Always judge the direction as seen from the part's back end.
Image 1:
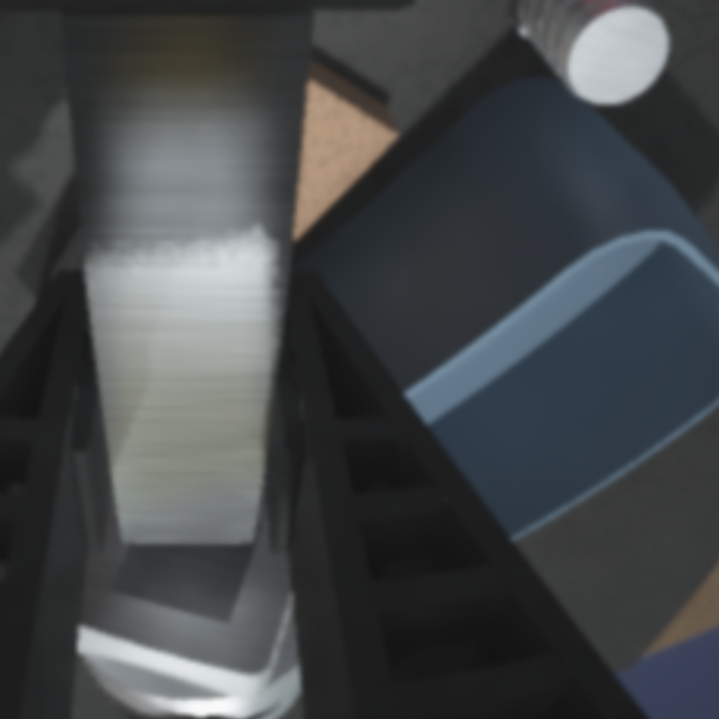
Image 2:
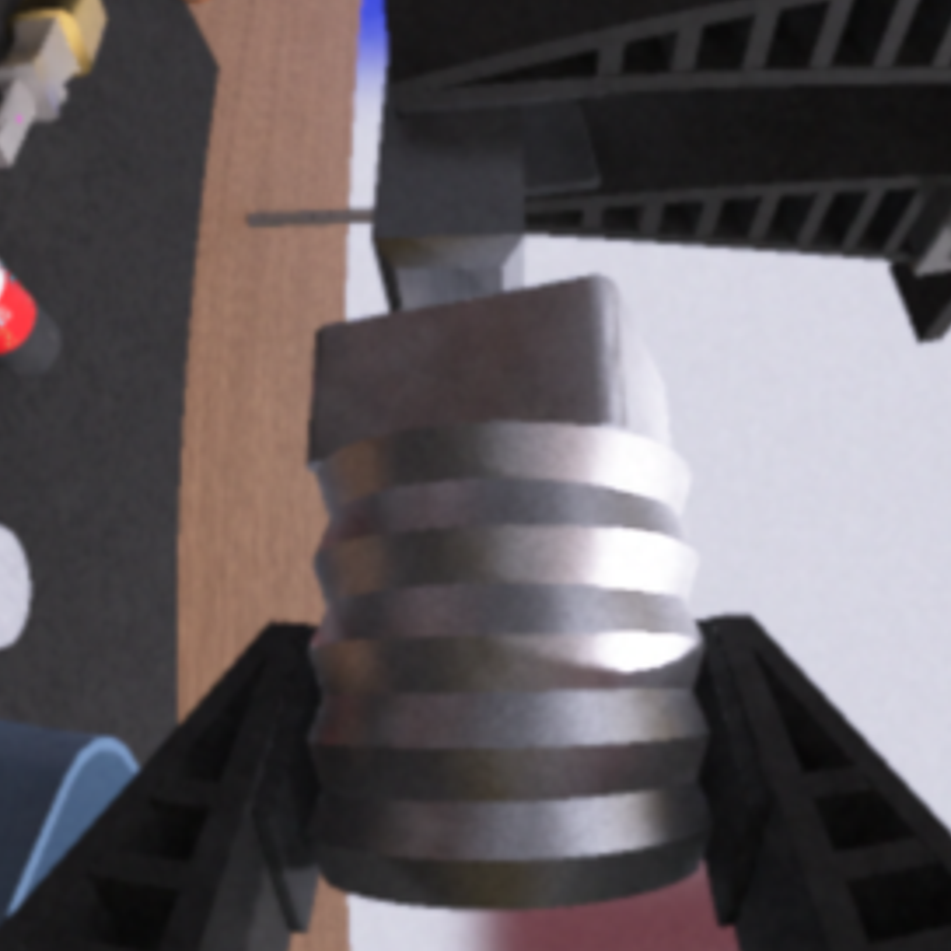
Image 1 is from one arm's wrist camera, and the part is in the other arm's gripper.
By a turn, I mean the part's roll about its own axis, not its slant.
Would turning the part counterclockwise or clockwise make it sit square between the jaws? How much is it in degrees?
clockwise, 18.4°
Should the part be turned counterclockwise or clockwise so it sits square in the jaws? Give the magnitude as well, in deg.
clockwise, 18.4°
